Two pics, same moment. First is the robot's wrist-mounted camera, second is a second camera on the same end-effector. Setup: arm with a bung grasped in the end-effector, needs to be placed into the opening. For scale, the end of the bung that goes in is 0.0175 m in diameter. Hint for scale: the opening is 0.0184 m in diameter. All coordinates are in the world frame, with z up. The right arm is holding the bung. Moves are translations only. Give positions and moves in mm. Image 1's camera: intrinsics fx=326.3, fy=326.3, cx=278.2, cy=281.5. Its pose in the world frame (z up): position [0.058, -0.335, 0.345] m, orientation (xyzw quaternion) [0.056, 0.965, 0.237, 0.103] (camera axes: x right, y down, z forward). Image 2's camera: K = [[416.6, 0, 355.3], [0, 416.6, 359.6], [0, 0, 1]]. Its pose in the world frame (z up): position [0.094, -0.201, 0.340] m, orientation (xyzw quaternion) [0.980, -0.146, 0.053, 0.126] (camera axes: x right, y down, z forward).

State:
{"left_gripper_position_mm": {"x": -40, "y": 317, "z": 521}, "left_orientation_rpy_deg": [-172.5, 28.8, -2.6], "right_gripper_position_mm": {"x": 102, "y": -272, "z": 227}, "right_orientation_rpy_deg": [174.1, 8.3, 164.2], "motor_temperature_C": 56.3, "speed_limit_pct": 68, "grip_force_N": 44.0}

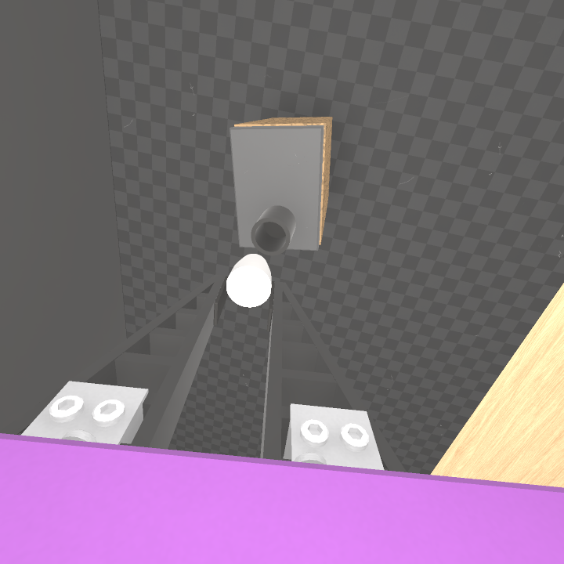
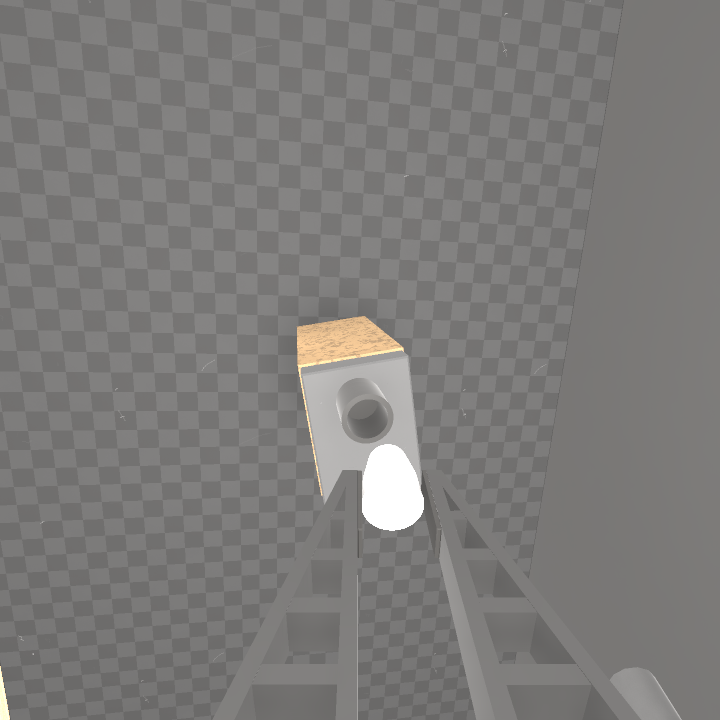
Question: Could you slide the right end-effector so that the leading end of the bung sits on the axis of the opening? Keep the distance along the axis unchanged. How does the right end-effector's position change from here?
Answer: {"x": 0, "y": 0, "z": 0}
